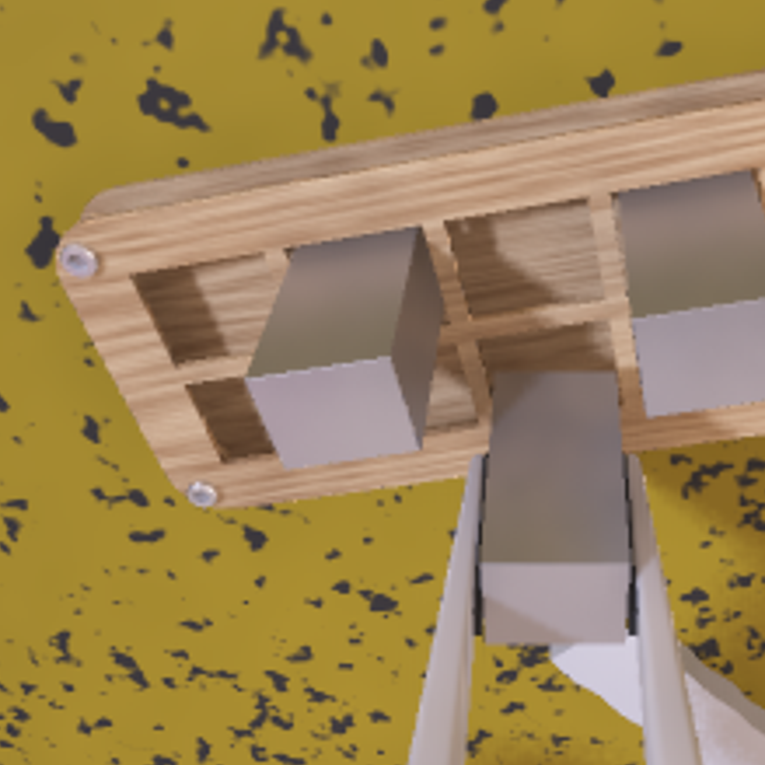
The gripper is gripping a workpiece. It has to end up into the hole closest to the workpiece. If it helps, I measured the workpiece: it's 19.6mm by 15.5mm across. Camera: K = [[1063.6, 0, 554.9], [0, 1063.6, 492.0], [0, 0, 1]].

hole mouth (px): (551, 373)
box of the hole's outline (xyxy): [475, 318, 624, 425]
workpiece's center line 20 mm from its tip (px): (555, 488)
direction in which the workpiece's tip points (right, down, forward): [0.00, -0.65, 0.76]
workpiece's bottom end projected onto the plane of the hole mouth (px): (555, 392)
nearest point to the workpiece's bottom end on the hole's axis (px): (551, 391)

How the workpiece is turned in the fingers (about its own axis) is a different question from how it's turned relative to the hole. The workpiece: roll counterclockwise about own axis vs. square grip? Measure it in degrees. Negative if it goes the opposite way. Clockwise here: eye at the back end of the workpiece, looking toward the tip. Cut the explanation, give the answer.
0

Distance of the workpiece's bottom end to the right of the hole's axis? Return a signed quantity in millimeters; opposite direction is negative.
0.7

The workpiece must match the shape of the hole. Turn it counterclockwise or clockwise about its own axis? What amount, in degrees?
counterclockwise, 10°

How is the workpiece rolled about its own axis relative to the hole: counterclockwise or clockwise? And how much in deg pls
clockwise, 10°

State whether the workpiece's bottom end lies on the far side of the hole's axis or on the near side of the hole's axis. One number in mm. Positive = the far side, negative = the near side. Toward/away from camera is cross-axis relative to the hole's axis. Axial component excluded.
3.8
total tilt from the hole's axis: 0°
